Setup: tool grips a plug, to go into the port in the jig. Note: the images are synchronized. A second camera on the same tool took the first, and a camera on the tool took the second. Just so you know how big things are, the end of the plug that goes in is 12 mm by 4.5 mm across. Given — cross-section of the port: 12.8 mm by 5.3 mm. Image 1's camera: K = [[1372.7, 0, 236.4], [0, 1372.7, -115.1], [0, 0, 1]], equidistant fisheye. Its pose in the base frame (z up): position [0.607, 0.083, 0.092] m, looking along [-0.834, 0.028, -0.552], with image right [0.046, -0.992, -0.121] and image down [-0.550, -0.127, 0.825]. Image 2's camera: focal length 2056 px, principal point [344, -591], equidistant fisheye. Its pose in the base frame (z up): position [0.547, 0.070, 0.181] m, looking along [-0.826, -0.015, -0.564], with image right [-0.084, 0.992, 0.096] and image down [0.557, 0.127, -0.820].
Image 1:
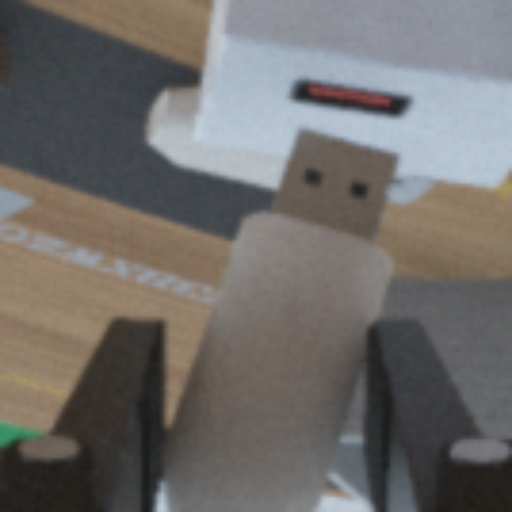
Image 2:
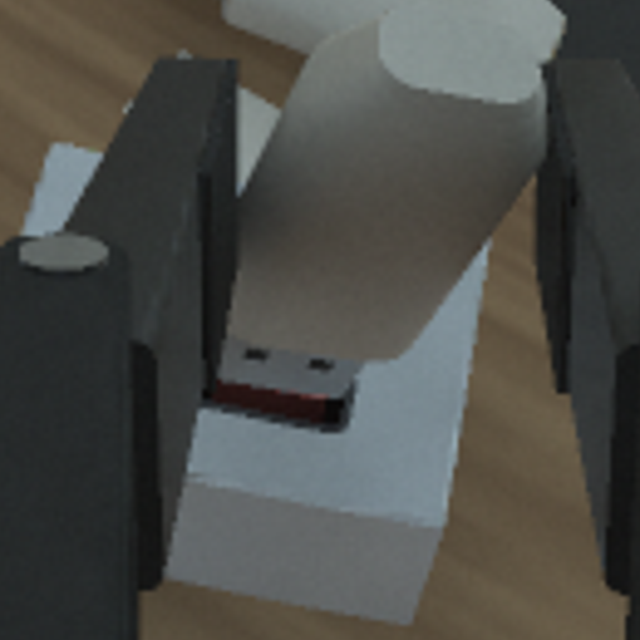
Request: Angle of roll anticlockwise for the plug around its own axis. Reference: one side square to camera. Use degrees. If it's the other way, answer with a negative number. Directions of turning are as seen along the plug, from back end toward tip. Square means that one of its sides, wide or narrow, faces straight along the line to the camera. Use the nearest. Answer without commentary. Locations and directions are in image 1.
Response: 3.8
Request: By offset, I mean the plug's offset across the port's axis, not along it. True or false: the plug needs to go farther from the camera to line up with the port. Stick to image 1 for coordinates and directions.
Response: True
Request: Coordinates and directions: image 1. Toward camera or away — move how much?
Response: 2 mm away from the camera.
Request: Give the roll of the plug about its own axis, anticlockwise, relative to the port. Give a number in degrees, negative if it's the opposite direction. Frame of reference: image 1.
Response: 8.6
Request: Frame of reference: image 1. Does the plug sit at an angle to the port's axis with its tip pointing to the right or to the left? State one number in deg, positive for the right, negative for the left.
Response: 11.0
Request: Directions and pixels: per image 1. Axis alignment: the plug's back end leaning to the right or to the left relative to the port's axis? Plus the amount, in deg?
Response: 11.0° left
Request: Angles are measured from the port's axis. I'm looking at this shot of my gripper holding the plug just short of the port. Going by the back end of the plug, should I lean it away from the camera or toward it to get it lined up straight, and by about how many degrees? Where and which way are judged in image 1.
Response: Away from the camera, 2.0°
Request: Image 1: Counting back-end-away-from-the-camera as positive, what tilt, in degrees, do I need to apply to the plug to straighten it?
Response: 2.0 degrees
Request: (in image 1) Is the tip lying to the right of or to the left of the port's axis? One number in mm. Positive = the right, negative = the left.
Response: 0
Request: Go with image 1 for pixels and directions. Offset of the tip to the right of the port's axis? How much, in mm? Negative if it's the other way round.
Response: 0
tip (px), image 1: [348, 147]
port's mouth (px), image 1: [350, 98]
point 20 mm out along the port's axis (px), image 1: [334, 260]
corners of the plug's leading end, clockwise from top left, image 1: [298, 125], [401, 153], [397, 169], [297, 141]
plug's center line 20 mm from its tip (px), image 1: [297, 307]
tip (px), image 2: [271, 365]
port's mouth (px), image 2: [270, 386]
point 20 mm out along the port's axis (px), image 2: [288, 267]
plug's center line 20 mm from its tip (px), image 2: [341, 251]
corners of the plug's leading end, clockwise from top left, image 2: [201, 329], [343, 353], [341, 400], [197, 377]
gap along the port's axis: 7 mm
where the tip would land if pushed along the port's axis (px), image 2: [265, 404]
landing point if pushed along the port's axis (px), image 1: [353, 92]
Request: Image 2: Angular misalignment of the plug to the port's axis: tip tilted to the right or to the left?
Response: left
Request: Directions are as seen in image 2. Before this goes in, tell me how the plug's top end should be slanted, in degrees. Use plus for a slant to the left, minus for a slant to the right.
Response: +11.2°
